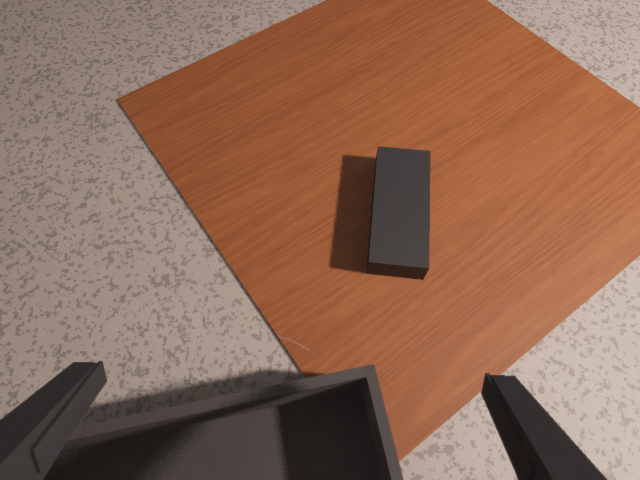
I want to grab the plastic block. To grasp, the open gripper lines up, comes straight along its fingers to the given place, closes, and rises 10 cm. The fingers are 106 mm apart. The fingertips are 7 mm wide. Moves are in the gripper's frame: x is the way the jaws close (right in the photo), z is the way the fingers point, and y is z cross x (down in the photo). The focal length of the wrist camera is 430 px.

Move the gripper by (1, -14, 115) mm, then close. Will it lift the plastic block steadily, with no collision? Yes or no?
No

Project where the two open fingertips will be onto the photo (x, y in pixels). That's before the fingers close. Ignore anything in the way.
(211, 200) and (418, 205)

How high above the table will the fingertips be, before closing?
9 mm

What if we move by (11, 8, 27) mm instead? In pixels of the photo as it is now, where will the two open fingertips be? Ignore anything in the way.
(178, 338) and (487, 347)
